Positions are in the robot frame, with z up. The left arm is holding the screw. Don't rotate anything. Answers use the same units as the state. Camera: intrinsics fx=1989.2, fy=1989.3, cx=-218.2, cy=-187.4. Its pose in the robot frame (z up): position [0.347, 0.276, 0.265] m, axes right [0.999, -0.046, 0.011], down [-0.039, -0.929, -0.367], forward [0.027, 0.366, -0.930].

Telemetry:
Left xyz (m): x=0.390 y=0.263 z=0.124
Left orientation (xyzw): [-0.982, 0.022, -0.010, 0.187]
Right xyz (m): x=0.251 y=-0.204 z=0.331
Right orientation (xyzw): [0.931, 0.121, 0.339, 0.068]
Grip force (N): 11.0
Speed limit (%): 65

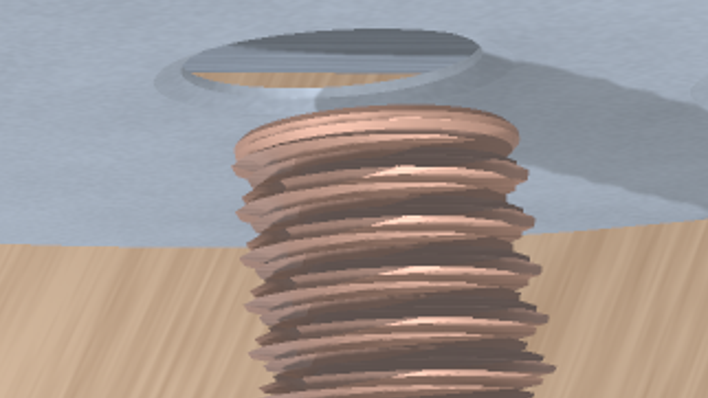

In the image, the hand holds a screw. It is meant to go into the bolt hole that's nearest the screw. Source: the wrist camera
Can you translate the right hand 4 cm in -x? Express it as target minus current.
x=-0.040 y=0.000 z=0.000
